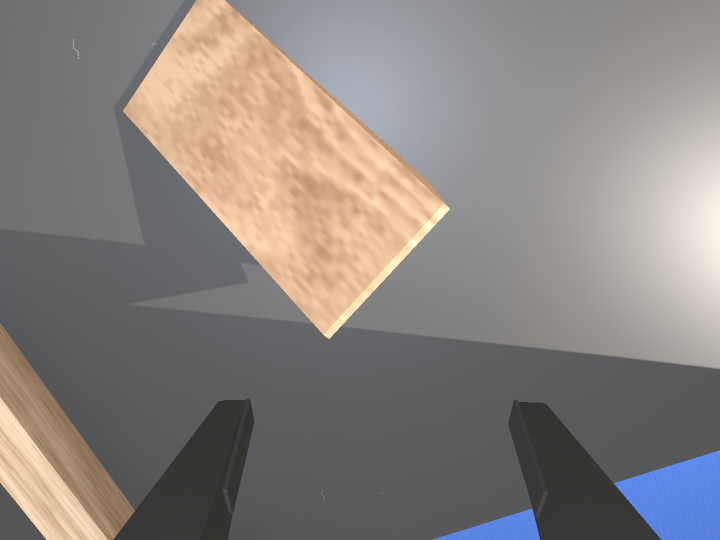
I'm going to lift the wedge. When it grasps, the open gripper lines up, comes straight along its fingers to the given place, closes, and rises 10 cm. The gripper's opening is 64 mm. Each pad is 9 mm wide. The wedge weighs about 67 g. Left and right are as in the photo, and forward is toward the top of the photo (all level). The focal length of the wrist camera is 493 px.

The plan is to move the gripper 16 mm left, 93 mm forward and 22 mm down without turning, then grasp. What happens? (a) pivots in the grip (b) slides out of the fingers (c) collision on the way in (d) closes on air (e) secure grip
d

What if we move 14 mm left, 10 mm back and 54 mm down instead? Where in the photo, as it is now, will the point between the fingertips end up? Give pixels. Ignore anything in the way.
[336, 346]
